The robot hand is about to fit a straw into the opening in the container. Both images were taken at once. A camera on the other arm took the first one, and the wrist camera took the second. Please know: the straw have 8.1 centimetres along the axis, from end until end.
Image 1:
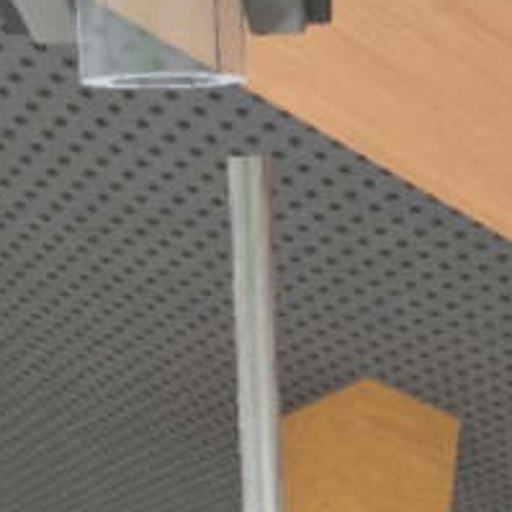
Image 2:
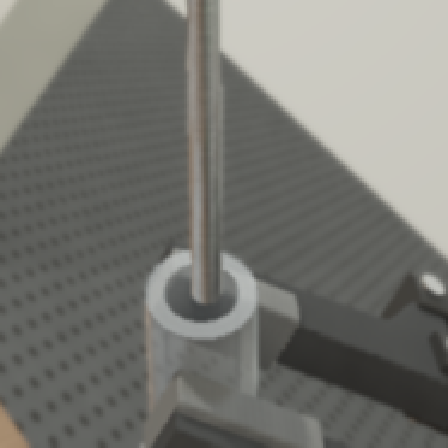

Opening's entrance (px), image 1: [165, 81]
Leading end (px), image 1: [248, 156]
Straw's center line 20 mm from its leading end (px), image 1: [256, 342]
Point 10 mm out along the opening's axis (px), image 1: [169, 175]
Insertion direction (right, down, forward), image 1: [-0.03, -1.00, -0.09]
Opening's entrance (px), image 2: [201, 291]
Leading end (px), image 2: [207, 291]
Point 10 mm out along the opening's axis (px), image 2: [200, 238]
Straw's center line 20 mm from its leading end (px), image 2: [205, 173]
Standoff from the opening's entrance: 8.3 mm
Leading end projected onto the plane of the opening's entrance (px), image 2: [207, 338]
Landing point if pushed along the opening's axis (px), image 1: [244, 77]
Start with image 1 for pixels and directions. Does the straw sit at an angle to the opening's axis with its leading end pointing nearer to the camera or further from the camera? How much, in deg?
0°
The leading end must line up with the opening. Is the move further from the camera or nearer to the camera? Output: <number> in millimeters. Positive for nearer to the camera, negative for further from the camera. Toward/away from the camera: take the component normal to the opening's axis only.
-2.0
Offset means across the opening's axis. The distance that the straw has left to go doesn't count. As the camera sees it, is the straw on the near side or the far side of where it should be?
the near side
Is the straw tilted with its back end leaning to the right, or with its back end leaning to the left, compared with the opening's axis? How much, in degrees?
0°
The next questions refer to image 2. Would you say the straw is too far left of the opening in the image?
No
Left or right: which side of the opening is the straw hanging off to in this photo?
right
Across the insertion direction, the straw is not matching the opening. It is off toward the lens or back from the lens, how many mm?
Toward the lens, 8.6 mm.
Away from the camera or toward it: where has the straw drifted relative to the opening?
Toward it
